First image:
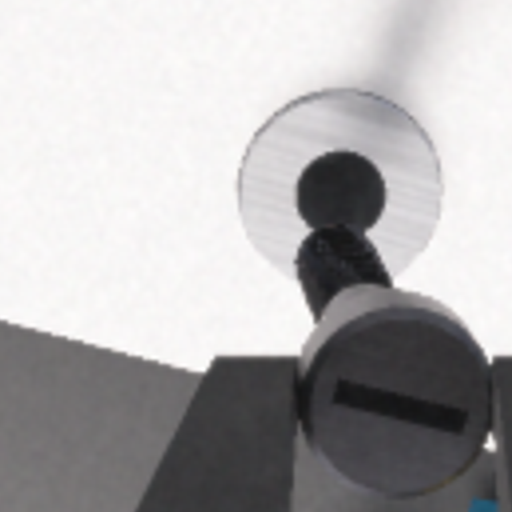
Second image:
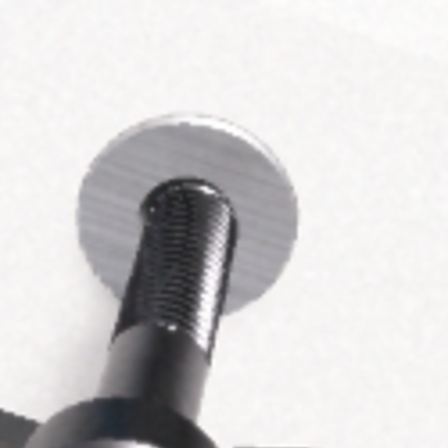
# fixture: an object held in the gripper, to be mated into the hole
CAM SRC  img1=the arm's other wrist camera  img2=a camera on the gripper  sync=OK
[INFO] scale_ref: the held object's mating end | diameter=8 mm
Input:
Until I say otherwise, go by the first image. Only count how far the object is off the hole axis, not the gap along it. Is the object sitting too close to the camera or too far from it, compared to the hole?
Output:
Too far

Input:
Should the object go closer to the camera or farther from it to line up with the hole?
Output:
Closer

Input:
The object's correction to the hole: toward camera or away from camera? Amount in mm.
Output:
Toward camera, 3.7 mm.

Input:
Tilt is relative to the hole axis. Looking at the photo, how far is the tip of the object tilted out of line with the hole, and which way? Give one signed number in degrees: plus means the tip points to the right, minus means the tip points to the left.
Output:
-4°

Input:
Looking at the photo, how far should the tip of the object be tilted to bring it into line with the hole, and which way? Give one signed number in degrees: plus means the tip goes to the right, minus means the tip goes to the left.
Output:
4°

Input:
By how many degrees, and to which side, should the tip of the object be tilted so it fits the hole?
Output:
4° to the right

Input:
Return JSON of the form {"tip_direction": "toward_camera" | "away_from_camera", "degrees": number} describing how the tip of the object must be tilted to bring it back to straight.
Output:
{"tip_direction": "toward_camera", "degrees": 3}

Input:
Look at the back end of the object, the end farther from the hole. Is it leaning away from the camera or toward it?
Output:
Toward it

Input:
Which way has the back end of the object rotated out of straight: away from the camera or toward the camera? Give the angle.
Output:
Toward the camera, 3°

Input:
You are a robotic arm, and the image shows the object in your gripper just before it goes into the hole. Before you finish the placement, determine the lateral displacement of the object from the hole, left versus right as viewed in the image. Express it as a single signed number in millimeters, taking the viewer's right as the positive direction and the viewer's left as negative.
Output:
-1.3 mm
